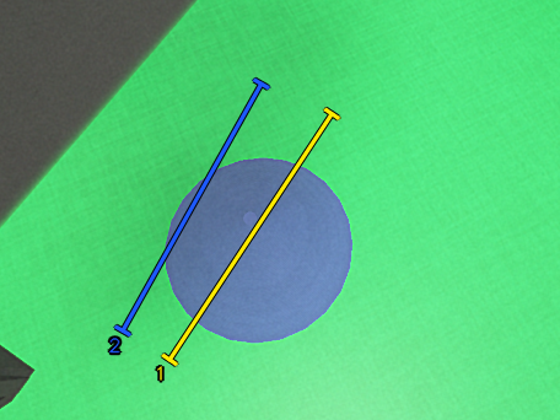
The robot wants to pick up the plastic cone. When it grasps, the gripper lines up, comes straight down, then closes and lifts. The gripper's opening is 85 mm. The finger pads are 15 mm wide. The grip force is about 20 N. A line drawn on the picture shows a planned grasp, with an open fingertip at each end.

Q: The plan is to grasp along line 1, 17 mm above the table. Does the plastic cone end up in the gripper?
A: No.
